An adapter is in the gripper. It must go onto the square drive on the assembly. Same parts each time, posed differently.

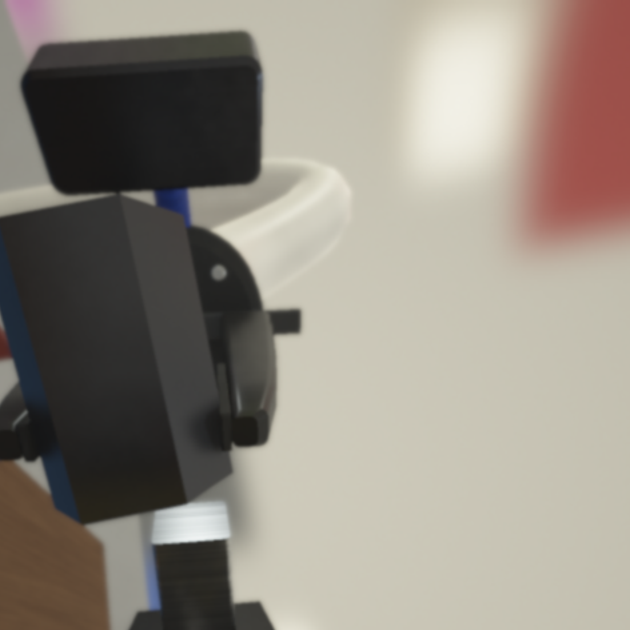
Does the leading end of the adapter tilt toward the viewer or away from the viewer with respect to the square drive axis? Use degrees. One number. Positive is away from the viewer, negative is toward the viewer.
-13
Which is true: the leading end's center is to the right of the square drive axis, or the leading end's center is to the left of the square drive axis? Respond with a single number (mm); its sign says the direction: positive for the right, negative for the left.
-7
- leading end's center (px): [144, 492]
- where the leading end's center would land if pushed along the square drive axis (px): [149, 525]

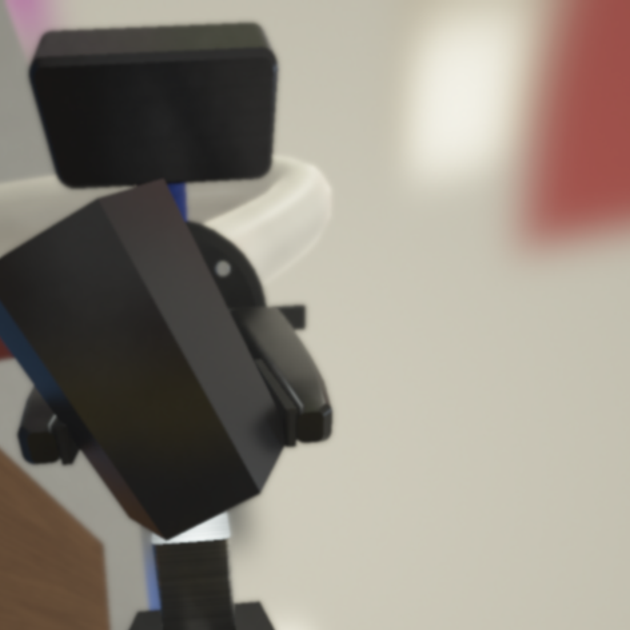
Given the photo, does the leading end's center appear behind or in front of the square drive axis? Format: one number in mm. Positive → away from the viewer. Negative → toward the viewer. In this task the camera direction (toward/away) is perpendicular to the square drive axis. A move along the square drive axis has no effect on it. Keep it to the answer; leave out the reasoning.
-1
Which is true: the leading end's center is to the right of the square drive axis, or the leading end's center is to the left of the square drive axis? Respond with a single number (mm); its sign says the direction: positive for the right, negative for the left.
+4
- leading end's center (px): [208, 479]
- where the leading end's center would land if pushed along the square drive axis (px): [211, 521]

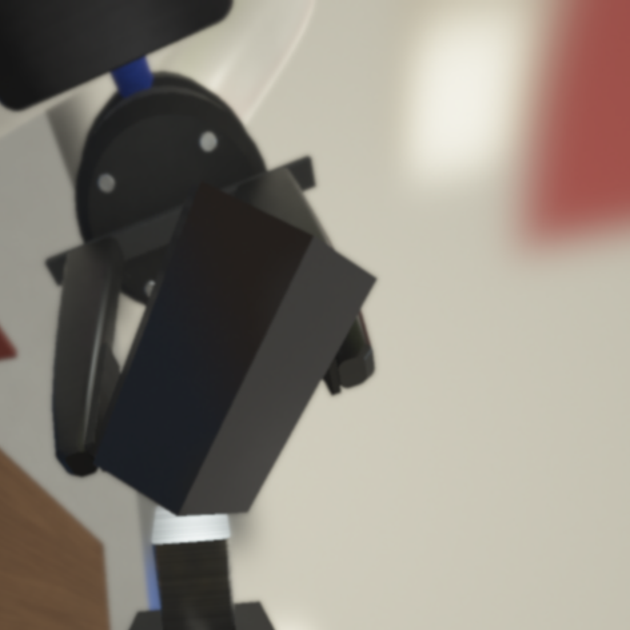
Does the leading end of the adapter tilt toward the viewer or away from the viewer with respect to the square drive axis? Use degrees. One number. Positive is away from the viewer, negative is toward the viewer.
+4
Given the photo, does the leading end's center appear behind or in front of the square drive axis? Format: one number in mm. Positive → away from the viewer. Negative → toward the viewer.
+3
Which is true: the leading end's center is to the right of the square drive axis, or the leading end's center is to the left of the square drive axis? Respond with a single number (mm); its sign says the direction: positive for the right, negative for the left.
-2
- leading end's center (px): [171, 468]
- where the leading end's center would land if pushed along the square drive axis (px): [176, 513]

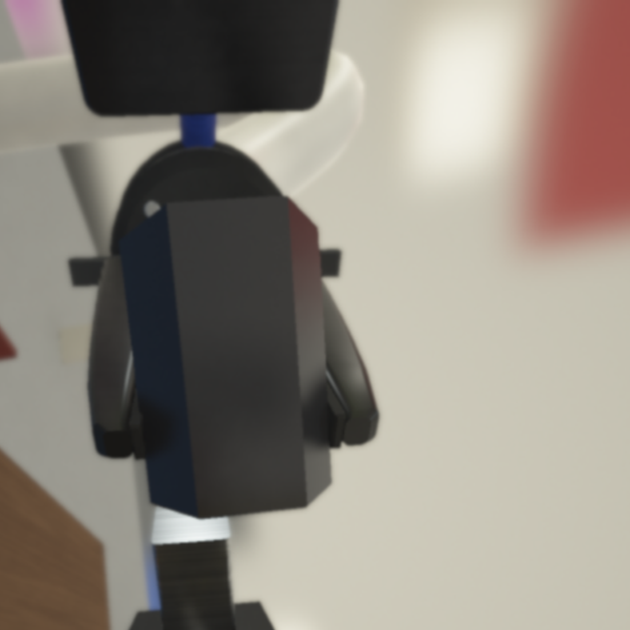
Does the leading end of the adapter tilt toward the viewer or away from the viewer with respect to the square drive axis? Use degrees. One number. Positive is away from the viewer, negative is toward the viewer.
-15
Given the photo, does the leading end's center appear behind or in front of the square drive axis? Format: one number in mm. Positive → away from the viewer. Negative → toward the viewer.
-2
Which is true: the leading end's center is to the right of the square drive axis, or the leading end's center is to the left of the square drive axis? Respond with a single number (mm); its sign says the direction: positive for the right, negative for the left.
+9
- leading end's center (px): [242, 495]
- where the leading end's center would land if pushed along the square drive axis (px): [243, 524]

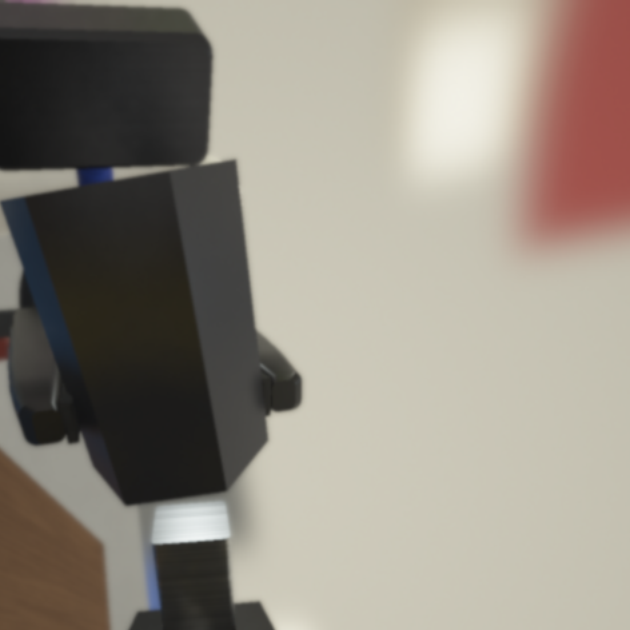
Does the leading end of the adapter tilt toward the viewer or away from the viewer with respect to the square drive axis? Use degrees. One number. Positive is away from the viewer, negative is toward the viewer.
+7
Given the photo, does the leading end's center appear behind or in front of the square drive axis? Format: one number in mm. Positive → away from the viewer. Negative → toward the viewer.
+3
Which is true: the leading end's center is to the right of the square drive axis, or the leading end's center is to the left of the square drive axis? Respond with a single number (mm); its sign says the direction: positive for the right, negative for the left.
-1
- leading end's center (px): [180, 455]
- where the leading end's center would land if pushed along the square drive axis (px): [185, 512]

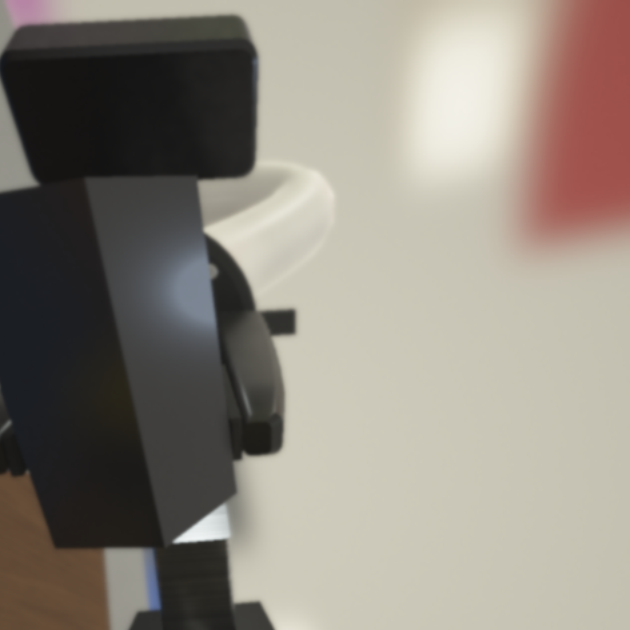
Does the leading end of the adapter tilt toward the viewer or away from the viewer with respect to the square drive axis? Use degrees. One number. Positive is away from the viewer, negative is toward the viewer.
+2
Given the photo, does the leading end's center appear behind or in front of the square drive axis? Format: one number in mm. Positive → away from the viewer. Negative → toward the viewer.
-6
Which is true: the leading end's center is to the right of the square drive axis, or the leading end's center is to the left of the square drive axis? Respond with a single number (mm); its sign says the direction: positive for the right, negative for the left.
-8
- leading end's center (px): [139, 497]
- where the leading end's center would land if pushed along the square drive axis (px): [146, 545]

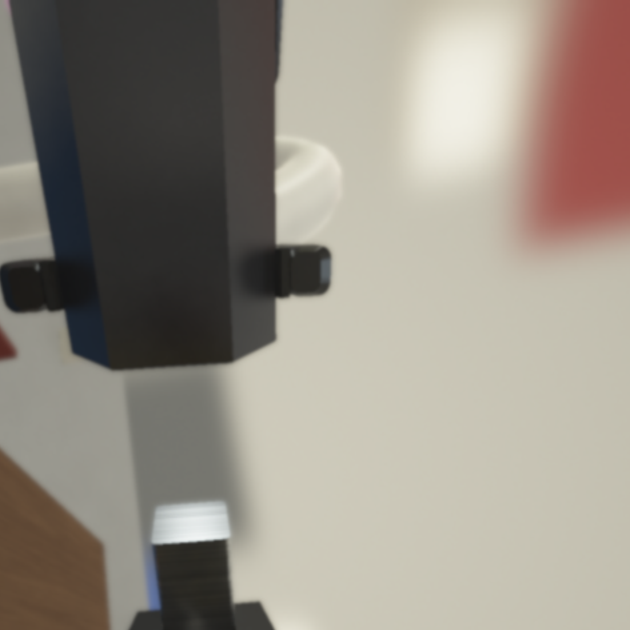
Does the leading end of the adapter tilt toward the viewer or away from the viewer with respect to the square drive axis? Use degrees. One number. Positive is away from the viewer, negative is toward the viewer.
0
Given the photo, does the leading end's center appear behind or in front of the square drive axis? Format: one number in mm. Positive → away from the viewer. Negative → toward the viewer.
0
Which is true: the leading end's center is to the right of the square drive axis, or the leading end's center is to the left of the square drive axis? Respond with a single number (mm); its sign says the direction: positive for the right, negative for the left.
0
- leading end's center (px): [175, 348]
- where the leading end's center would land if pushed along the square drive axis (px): [190, 521]

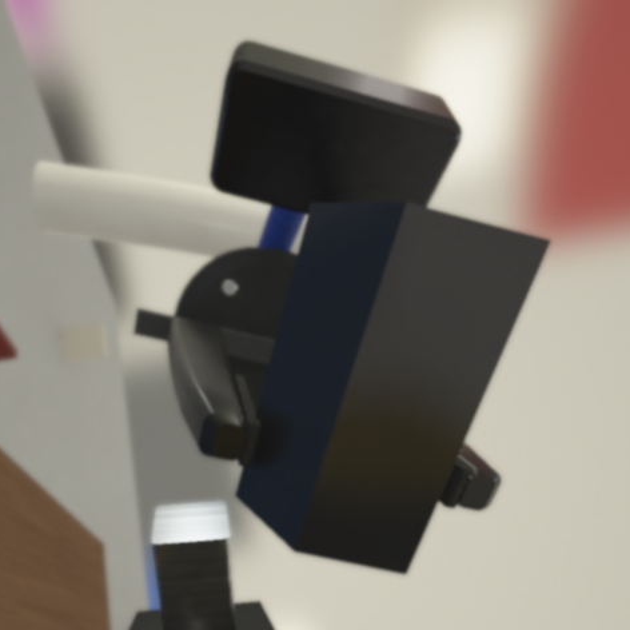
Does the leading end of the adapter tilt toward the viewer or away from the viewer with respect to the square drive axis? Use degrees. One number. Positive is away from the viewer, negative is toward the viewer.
-4
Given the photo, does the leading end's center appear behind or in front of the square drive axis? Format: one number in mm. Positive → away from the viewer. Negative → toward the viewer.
-7
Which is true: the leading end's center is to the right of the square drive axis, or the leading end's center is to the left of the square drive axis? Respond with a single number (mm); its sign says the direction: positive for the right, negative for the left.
+22
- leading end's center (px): [330, 518]
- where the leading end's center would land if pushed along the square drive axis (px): [329, 540]
